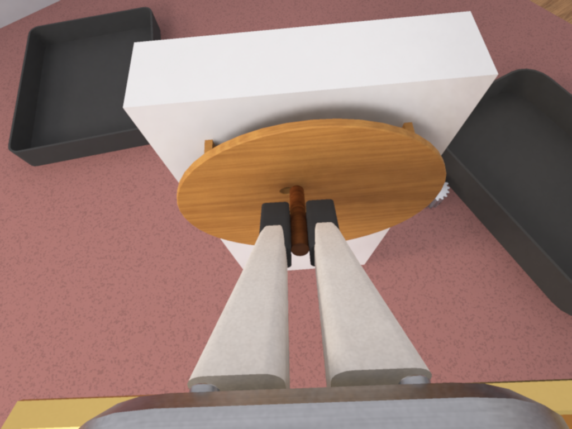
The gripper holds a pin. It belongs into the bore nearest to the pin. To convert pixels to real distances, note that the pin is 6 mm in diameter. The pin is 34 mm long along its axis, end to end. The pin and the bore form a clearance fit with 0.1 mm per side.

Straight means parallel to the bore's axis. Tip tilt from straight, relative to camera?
28° away from the camera.
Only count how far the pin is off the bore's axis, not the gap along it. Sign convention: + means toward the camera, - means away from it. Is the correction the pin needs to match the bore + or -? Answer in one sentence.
The correction is -.
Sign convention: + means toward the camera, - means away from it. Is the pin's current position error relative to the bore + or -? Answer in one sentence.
The error is +.
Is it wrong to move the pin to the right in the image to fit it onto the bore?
Yes
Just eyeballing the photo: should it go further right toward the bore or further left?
It should go further left.
